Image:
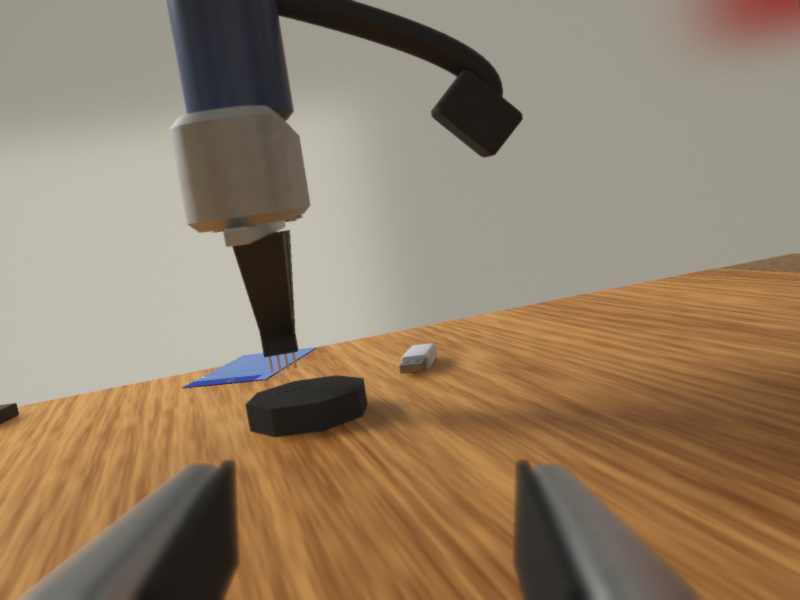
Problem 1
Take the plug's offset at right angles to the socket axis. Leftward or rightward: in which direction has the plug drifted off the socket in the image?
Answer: Leftward
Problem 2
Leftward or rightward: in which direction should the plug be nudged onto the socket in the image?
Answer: Rightward
